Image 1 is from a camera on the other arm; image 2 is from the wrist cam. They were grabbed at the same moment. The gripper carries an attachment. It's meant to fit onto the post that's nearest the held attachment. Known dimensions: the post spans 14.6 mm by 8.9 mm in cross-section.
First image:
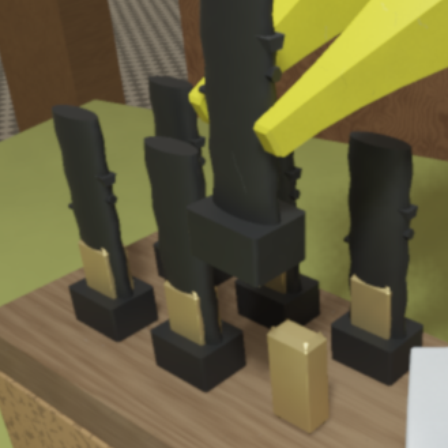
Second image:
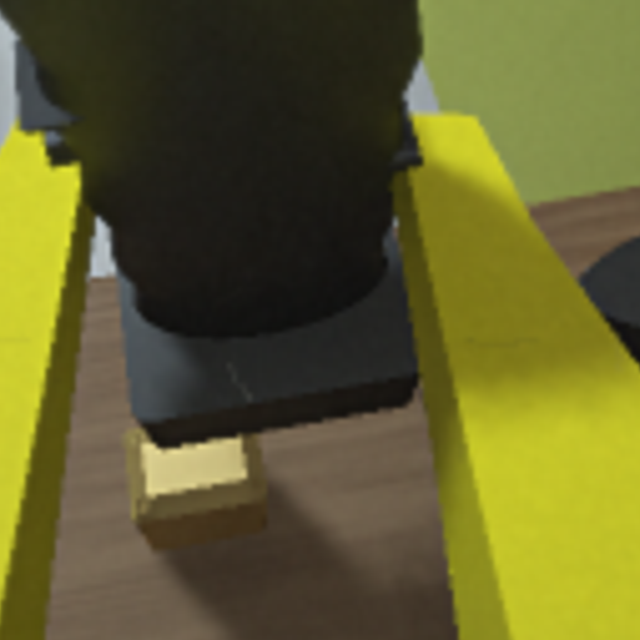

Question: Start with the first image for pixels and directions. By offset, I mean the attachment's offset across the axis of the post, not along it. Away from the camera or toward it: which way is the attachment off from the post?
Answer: away
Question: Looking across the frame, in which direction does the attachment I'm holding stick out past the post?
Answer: To the left.
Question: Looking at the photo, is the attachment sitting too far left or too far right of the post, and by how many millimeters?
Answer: Too far left, 11.2 mm
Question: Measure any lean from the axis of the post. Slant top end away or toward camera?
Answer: away
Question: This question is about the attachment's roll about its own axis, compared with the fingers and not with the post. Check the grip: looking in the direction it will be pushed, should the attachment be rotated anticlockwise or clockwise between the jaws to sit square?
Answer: It should be rotated clockwise between the jaws.
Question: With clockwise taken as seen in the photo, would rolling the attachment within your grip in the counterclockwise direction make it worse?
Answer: Yes
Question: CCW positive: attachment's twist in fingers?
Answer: +9°
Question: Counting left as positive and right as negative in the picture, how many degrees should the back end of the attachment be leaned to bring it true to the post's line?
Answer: 2°
